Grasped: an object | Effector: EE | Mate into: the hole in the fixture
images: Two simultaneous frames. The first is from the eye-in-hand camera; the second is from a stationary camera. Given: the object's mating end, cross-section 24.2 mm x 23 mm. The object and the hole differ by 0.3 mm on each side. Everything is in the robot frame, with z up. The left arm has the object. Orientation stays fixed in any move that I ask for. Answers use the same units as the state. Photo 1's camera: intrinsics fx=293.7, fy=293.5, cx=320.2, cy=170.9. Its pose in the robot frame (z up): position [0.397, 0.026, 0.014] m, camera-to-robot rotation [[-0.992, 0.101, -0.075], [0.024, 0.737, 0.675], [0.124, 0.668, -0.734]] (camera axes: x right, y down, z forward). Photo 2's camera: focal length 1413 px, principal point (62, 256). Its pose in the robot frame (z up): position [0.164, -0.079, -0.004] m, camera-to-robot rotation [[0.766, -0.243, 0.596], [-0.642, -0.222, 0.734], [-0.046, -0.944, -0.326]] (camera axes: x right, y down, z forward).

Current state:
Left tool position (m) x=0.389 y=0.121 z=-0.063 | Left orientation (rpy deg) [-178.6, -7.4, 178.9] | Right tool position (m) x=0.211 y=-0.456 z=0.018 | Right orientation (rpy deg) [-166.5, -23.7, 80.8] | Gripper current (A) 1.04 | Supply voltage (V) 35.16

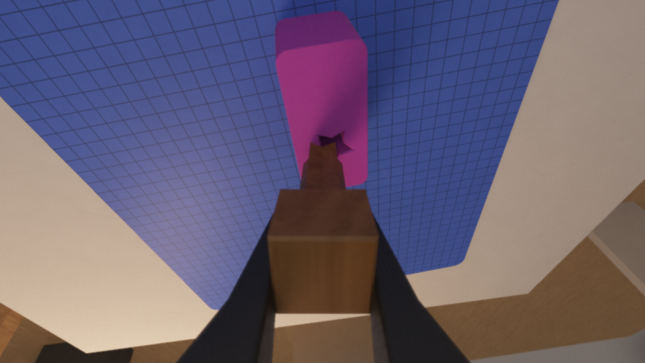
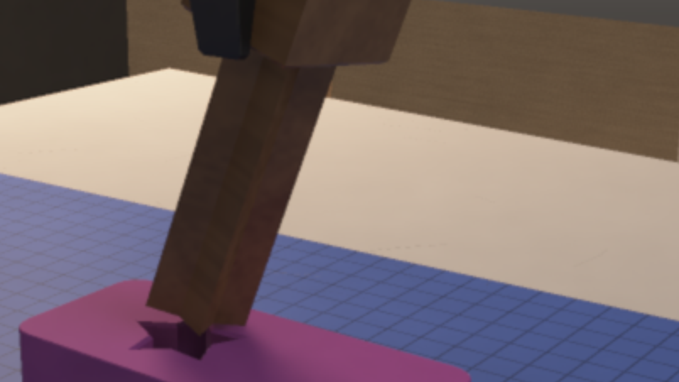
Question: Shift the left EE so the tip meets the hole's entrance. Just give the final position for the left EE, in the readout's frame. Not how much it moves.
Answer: x=0.382 y=0.117 z=-0.067
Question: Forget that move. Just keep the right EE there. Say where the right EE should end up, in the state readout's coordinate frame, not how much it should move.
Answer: x=0.211 y=-0.456 z=0.018
